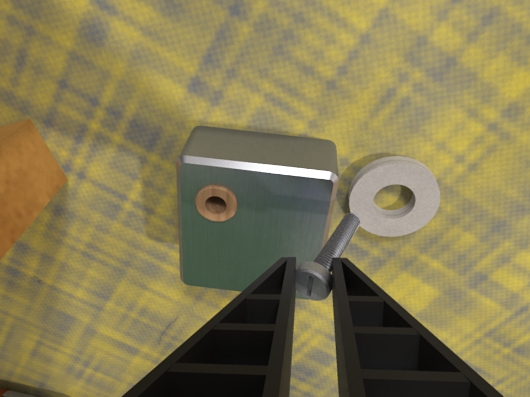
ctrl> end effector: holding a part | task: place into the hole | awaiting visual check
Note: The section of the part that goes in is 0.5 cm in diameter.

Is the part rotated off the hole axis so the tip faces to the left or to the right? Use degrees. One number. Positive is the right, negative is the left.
23

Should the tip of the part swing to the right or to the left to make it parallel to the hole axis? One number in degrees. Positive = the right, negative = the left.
-23

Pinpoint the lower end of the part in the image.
(352, 219)

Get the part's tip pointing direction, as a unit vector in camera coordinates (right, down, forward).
[0.47, -0.51, 0.72]

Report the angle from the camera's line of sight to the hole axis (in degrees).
36

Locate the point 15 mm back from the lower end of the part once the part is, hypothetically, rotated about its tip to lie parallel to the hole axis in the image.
(356, 255)

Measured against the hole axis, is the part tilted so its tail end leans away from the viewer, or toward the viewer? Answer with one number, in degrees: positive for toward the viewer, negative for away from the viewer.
-3

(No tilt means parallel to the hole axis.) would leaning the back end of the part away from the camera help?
no

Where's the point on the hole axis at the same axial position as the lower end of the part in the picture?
(214, 210)

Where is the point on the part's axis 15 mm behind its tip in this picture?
(331, 251)

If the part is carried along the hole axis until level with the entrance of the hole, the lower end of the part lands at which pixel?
(351, 214)

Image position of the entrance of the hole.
(215, 205)

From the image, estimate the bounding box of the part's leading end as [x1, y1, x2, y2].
[344, 212, 360, 227]

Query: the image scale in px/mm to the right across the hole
3.5
